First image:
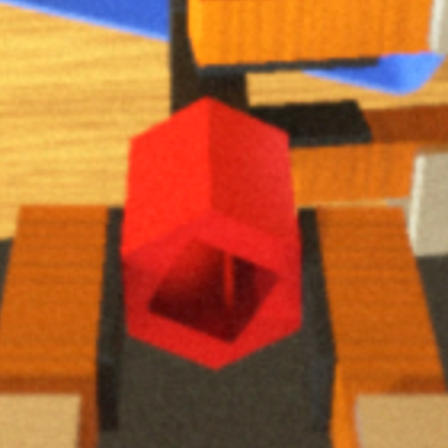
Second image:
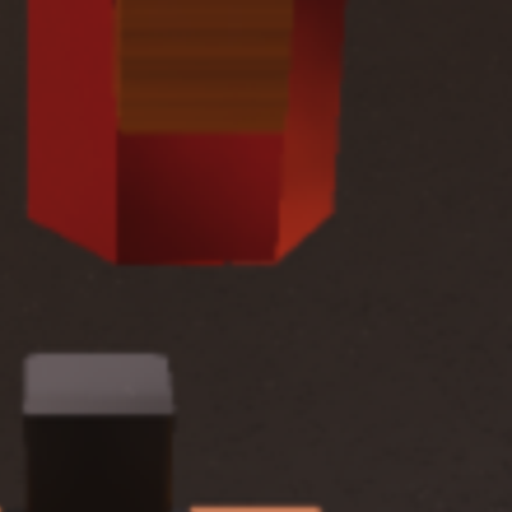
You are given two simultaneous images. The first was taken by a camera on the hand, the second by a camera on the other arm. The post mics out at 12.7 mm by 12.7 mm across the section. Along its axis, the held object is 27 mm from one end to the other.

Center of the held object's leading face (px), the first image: (209, 172)
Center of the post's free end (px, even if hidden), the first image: (209, 154)
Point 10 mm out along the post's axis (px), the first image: (210, 191)
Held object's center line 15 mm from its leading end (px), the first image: (211, 235)
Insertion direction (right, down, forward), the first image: [-0.02, -0.51, 0.86]
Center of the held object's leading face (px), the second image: (181, 218)
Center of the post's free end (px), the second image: (97, 384)
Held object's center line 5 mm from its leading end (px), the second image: (182, 161)
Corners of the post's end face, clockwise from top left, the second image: (25, 354), (166, 354), (174, 415), (24, 415)
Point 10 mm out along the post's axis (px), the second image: (98, 277)
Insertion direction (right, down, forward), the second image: [0.00, 0.91, 0.41]
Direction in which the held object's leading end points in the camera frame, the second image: [0.00, 0.91, 0.41]
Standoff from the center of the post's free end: 15.2 mm
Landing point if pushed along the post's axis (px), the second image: (176, 382)
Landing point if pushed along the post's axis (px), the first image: (208, 117)

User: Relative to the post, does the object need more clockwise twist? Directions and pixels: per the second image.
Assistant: No.

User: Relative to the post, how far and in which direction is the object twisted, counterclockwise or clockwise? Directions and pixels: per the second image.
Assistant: It's twisted 27.4° clockwise.

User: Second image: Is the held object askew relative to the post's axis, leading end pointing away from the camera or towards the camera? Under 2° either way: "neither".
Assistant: neither

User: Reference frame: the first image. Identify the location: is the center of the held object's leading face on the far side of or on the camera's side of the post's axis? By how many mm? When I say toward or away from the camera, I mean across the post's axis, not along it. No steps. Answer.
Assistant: 6.9 mm to the camera's side

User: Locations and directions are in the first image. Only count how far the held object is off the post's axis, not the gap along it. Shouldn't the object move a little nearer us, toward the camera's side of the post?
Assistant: No
